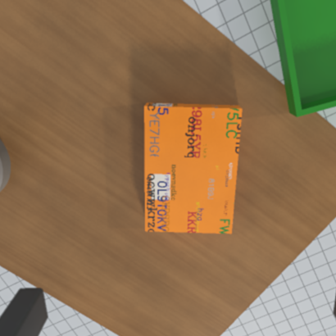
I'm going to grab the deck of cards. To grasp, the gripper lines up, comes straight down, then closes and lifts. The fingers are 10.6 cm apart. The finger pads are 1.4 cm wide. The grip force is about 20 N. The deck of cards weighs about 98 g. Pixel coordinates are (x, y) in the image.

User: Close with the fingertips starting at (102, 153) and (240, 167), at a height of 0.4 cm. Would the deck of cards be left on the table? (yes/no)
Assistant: no
